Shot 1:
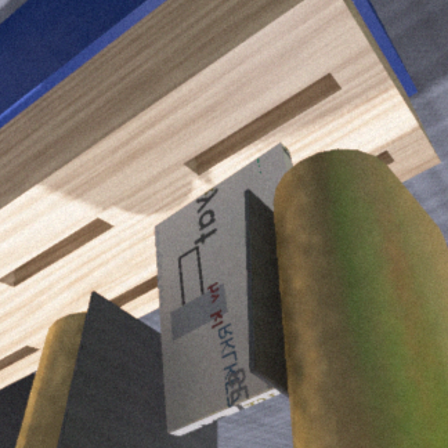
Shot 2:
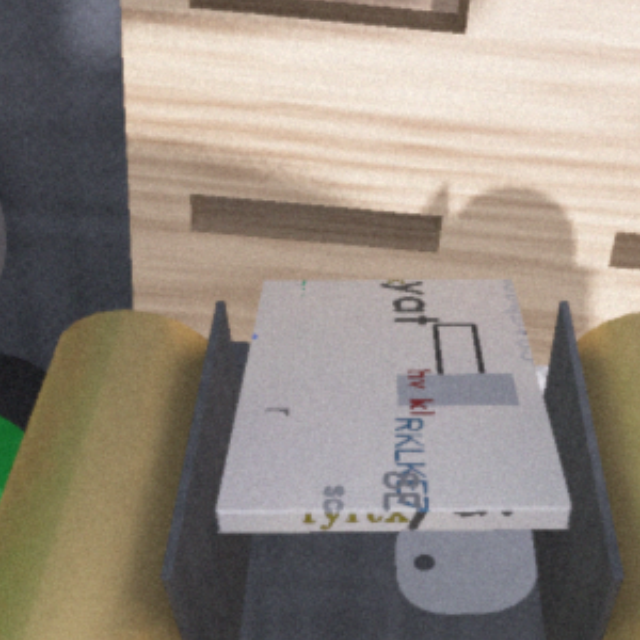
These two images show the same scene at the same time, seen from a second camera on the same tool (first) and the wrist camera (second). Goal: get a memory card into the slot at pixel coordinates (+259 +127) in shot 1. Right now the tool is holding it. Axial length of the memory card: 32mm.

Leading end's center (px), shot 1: [217, 189]
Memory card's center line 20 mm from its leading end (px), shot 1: [235, 310]
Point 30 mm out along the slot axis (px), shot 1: [312, 304]
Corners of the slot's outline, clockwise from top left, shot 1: [182, 163], [330, 72], [342, 88], [198, 175]
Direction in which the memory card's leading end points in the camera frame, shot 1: [-0.13, -0.81, 0.58]
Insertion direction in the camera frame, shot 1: [-0.19, -0.83, 0.53]
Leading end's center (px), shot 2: [388, 288]
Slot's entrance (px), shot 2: [316, 223]
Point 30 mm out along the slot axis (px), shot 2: [286, 368]
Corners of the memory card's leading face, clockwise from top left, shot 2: [264, 279], [511, 277], [510, 296], [265, 298]
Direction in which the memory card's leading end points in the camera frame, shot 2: [-0.02, -0.53, 0.85]
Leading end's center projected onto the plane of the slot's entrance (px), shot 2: [388, 253]
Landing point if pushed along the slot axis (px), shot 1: [207, 145]
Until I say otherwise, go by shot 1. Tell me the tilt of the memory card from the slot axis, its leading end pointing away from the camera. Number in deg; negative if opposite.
3
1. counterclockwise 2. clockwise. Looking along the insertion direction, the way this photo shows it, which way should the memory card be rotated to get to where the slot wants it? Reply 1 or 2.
2
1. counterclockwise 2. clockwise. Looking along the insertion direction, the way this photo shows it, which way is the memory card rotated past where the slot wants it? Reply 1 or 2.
1
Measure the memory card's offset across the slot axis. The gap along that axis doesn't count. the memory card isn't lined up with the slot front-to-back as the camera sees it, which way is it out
back, away from the camera
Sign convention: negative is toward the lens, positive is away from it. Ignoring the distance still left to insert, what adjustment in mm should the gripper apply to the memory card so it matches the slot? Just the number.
-0.7
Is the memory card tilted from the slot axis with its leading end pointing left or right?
Right
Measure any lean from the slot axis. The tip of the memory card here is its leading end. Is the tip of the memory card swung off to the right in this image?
Yes.
